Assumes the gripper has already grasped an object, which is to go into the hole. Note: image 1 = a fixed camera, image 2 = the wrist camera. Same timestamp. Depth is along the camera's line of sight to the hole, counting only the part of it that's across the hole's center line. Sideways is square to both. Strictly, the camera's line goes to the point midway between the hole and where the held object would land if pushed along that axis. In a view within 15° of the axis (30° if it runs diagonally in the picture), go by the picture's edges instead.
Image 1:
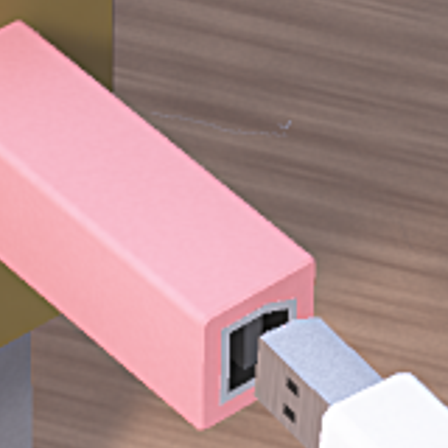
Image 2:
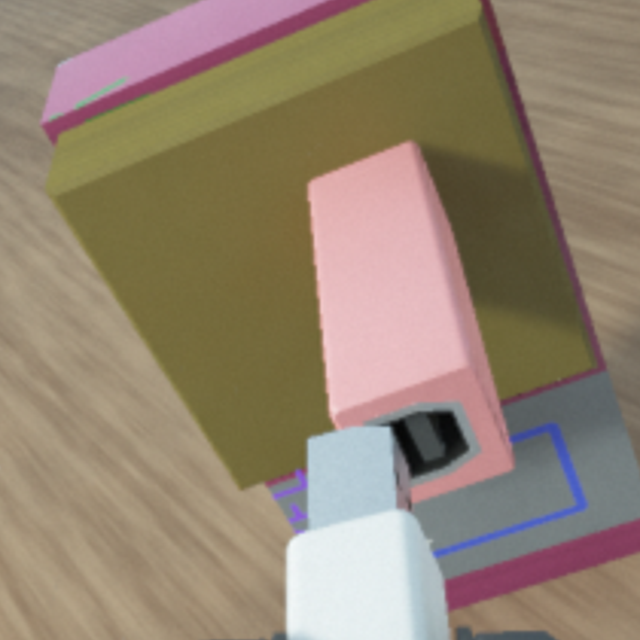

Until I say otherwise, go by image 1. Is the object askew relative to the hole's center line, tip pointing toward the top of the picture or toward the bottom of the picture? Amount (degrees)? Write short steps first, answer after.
Tip at [285, 350]
10 mm back along its center line: [348, 412]
If it were straight, that would be at [353, 407]
The difference has a component of 6.9 px toward the bottom of the picture
At about 10.45 px/mm, that's 6.9 / 10.45 = 0.7 mm
Its back end leans asin(0.7 / 10) = 4° that way, so its tip points toward the top of the picture
Final answer: up, 4°
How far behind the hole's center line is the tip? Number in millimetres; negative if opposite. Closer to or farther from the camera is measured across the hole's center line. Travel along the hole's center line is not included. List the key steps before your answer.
Image 1: tip at [285, 350], hole at [258, 346]
Image 2: tip at [361, 456], hole at [425, 442]
Let g be the gap along the axis, d the offset away from image 1's camera, and s the offset downward in image 1
s ≈ -1.3 mm
In image 1 it looks 2.3 mm out along the axis: 0.84 g + 0.54 d = 2.3
In image 2 it looks -6.0 mm across the axis (right is positive): 0.72 d - 0.7 s = -6.0
Solving: g = 8.9 mm, d = -9.6 mm
Final answer: -9.6
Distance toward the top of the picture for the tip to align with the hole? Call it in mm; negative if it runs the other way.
-1.3
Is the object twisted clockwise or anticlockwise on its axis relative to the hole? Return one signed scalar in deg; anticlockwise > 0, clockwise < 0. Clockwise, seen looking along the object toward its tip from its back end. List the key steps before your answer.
Across its tip, its midline runs from [255, 364] to [315, 336]
Matched to the hole, that would run from [255, 365] to [315, 335]
So it's rolled about 2° clockwise
Final answer: -2
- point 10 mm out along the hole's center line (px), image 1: [324, 401]
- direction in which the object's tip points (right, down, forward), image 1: [-0.55, -0.54, 0.64]
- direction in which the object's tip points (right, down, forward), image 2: [-0.02, -0.69, 0.73]
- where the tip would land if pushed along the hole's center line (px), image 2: [353, 395]
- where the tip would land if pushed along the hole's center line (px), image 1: [226, 301]
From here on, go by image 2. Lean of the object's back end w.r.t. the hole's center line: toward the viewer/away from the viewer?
away
